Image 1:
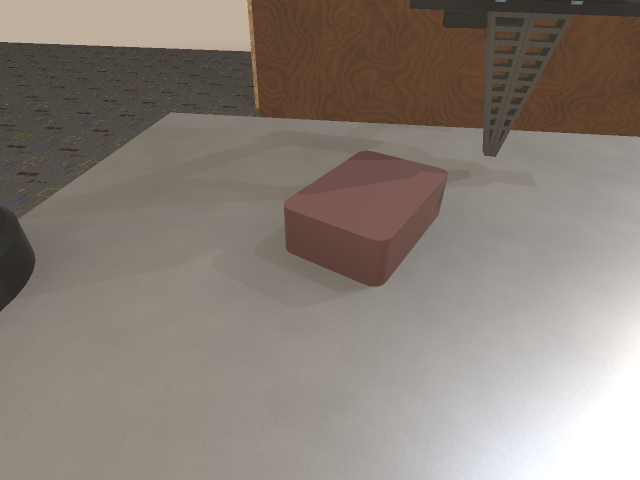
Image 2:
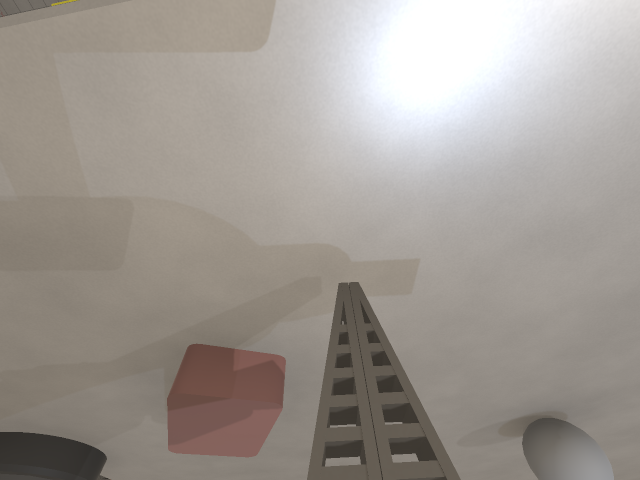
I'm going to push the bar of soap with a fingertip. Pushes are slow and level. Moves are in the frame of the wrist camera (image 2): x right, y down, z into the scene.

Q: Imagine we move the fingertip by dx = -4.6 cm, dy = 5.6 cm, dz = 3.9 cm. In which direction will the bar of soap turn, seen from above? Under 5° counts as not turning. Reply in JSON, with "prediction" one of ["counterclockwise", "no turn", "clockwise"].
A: {"prediction": "no turn"}

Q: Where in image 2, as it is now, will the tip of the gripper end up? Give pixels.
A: (247, 388)

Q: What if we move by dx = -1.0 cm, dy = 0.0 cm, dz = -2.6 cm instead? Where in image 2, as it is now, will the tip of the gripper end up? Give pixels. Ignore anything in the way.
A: (321, 312)

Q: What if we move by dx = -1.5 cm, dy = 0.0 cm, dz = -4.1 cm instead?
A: (295, 331)

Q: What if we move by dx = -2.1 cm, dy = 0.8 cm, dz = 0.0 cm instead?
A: (289, 315)

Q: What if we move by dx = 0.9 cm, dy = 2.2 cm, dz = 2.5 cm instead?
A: (362, 330)

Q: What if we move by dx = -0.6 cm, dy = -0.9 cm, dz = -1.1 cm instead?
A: (332, 271)
